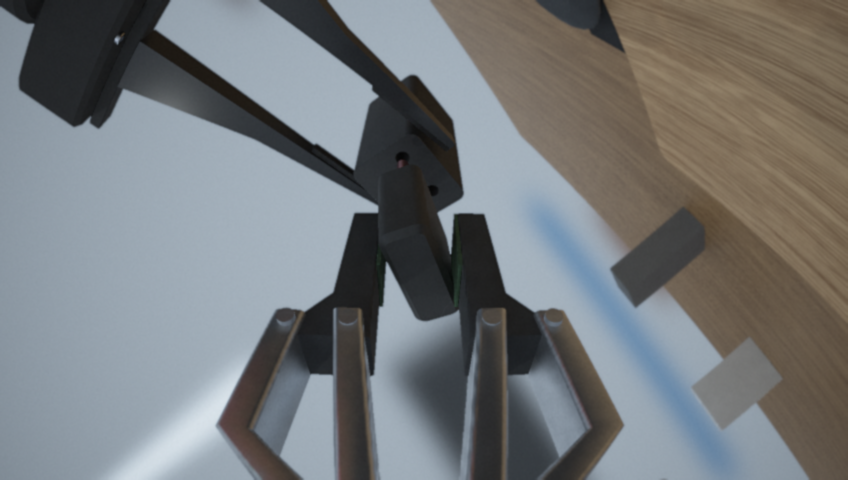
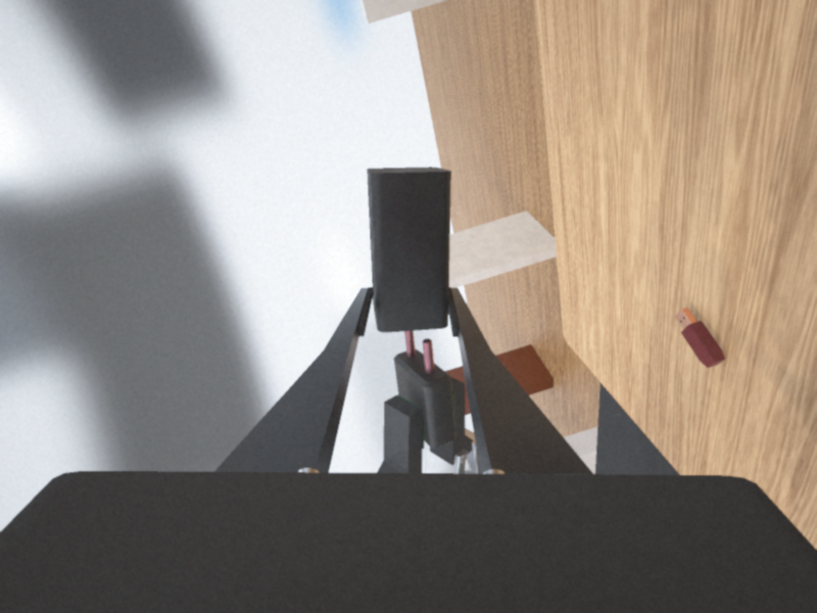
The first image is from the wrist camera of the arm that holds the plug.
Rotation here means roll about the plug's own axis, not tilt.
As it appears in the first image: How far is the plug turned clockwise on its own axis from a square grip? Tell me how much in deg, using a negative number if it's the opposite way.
-18.8
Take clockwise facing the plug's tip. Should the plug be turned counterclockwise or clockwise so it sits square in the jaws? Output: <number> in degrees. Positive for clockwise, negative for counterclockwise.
-18.8
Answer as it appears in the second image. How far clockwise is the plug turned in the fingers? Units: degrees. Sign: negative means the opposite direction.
18.8
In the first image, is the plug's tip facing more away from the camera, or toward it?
Away
